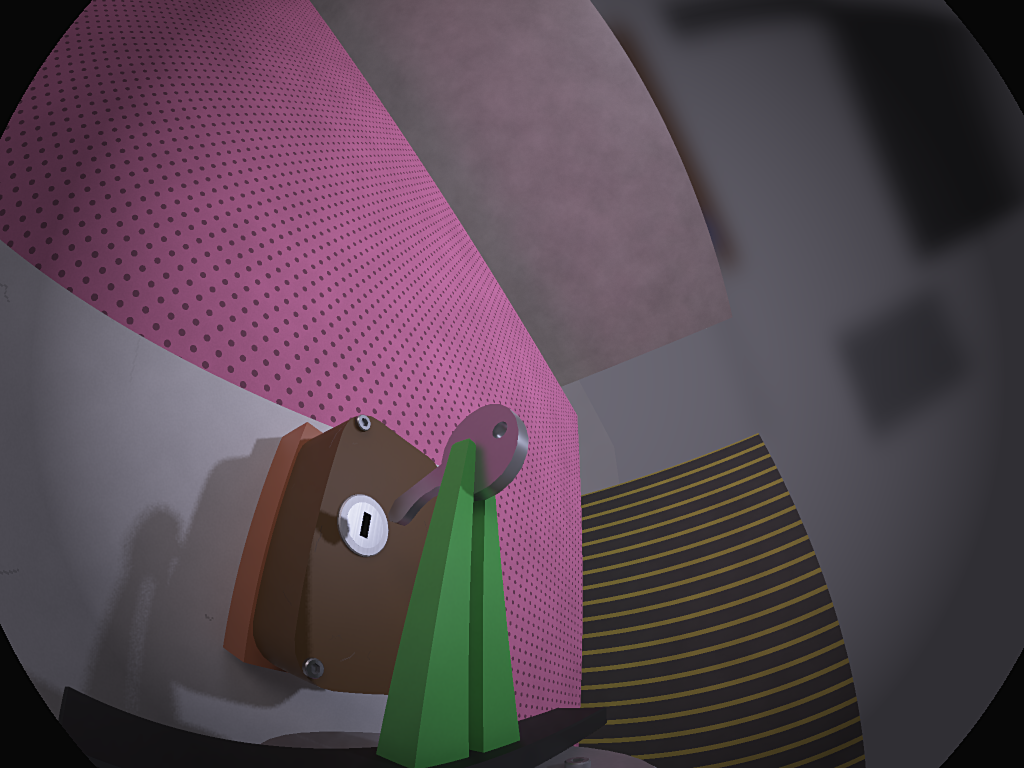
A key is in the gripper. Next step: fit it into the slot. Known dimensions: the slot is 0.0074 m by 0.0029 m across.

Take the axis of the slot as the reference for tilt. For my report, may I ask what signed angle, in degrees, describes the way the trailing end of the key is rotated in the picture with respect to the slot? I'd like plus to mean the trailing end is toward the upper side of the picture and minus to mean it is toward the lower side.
+19°
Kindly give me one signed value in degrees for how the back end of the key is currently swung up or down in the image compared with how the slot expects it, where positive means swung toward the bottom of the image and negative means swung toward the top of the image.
-19°
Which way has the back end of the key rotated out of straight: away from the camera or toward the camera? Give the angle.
Away from the camera, 4°
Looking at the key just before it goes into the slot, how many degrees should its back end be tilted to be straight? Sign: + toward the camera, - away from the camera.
+4°
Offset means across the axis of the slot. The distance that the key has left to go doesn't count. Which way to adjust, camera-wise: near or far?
Far.
